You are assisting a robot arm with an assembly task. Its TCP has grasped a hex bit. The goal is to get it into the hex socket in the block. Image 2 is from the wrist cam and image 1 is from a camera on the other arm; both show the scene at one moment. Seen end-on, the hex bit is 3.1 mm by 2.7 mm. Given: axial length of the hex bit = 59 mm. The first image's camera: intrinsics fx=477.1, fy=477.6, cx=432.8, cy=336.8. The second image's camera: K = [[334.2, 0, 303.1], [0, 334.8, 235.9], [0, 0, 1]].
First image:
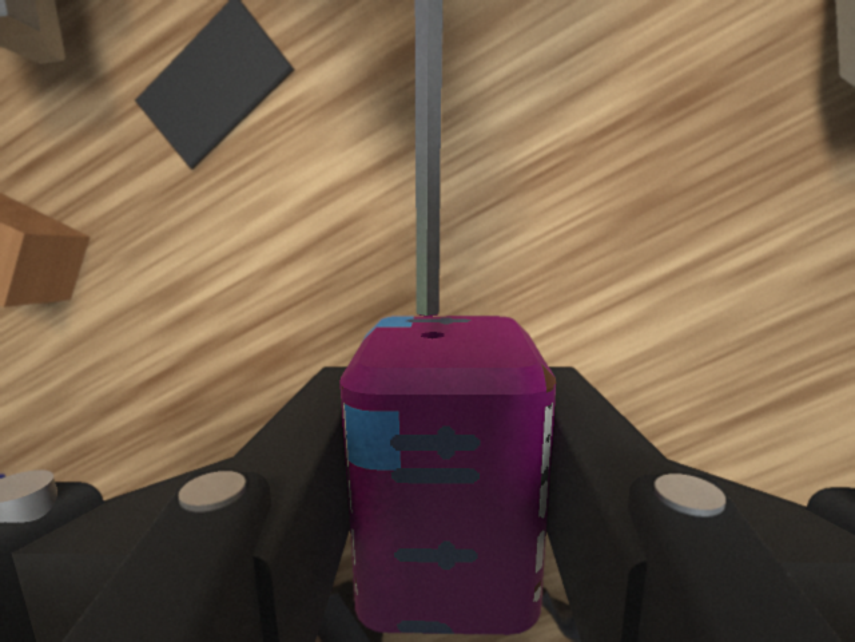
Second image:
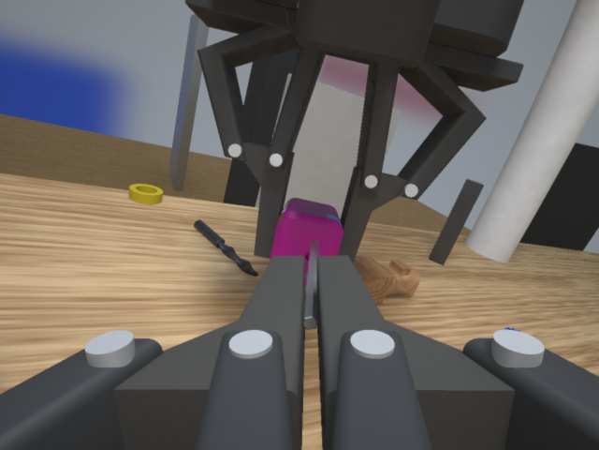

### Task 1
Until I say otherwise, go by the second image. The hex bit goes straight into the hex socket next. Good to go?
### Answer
No. Twist the hex bit 2 deg counterclockwise, as seen from its back end. Shift the hex bit 0.0017 m left and 0.0067 m farther from the camera. Then guide it straight in.
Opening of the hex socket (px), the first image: (432, 335)
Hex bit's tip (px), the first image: (427, 313)
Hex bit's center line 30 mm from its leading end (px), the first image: (429, 23)
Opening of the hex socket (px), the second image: (309, 256)
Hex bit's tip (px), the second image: (314, 243)
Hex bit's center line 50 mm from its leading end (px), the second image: (311, 303)
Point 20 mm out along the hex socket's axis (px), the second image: (308, 276)
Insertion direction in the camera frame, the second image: [0.03, -0.26, 0.97]
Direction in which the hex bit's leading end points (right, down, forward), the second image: [0.05, -0.24, 0.97]
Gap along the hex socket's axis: 0.0046 m
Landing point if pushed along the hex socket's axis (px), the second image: (314, 239)
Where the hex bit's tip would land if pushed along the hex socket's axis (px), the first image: (428, 350)

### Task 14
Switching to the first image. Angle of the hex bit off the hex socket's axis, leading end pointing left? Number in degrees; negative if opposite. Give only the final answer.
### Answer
1
